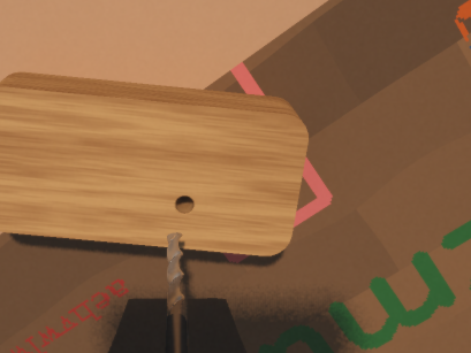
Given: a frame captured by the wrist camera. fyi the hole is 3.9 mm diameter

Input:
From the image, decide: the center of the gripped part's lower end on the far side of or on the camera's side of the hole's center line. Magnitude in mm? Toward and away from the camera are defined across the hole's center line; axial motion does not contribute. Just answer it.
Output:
far side, 3 mm
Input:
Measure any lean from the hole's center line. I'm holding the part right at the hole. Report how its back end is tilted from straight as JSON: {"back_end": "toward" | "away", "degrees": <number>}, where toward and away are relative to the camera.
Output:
{"back_end": "away", "degrees": 4}
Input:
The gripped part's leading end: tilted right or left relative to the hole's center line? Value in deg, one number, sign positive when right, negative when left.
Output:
-1
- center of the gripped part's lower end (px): (174, 235)
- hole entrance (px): (184, 205)
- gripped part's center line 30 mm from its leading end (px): (176, 321)
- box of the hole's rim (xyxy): [175, 196, 194, 213]
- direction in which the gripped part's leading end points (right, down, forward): [-0.01, -0.45, 0.89]
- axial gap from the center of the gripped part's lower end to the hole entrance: 9 mm
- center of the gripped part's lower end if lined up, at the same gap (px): (185, 222)
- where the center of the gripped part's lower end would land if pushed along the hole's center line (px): (174, 218)
